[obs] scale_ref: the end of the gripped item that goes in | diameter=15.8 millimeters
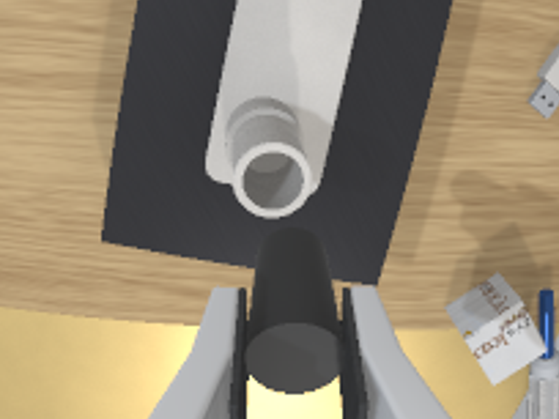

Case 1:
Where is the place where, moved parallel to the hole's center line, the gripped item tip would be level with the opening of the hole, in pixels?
(277, 193)
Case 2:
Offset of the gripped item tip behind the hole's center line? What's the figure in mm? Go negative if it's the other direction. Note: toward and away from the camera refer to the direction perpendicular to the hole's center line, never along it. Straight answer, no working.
4
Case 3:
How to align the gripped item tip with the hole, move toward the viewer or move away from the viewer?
Toward
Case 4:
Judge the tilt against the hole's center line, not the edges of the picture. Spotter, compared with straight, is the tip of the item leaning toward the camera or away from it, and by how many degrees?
Toward the camera, 7°
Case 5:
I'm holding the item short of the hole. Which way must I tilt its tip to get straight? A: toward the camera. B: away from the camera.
B
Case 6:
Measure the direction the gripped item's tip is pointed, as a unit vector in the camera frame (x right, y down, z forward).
[0.00, -0.34, 0.94]
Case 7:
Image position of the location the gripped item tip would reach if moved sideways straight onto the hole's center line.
(286, 242)
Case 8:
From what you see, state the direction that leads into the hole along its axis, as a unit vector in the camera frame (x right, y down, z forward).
[-0.08, -0.21, 0.97]
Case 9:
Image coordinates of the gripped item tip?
(291, 257)
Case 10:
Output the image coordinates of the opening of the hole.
(273, 181)
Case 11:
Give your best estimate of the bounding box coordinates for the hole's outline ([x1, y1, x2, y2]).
[242, 151, 303, 209]
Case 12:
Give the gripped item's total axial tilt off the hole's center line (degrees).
9°
